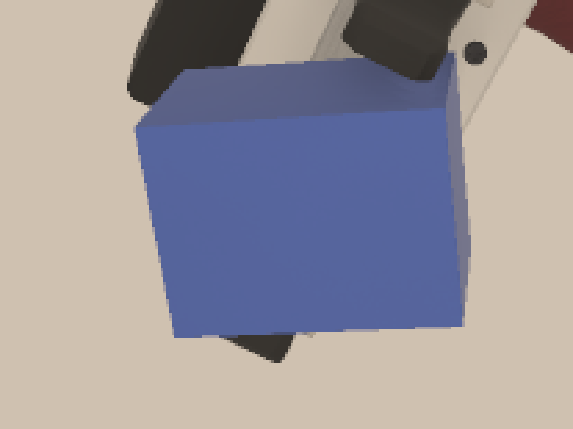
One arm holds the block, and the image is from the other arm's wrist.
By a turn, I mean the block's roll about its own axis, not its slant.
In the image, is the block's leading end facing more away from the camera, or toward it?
Toward
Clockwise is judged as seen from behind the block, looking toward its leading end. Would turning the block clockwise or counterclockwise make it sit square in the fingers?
Counterclockwise
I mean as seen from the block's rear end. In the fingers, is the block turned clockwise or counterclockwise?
Clockwise
